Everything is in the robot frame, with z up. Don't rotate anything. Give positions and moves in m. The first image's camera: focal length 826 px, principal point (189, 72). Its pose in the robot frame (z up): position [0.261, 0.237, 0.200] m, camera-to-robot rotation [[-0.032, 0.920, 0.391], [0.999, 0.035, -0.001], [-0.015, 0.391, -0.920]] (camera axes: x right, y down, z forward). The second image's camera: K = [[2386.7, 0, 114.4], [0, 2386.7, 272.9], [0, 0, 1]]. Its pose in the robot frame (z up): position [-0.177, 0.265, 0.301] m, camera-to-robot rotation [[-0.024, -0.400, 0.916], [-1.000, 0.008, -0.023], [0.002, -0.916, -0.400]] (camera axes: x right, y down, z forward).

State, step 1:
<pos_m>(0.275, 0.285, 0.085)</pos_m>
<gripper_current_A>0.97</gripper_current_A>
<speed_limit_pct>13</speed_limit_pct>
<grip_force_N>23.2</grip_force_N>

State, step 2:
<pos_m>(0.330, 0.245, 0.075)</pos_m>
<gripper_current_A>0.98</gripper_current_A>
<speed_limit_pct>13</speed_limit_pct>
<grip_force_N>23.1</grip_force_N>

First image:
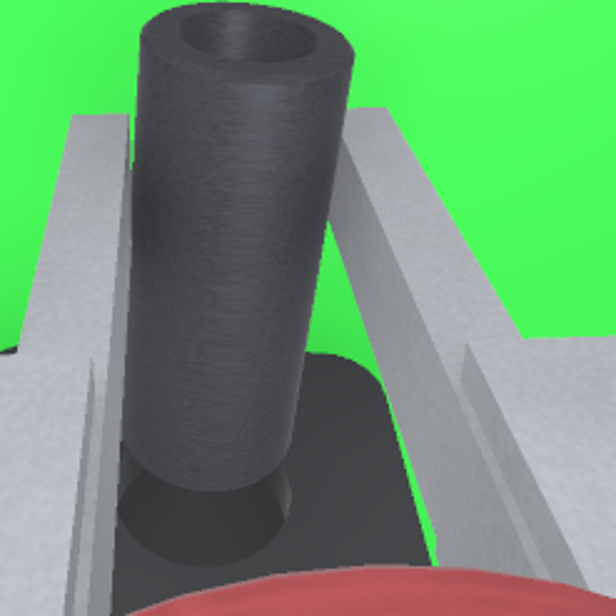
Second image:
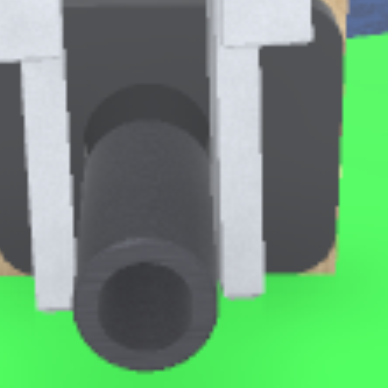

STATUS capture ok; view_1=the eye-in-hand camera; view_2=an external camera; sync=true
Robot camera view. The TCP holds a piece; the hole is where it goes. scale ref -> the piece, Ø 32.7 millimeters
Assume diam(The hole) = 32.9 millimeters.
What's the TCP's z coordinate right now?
0.075
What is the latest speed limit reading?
13%
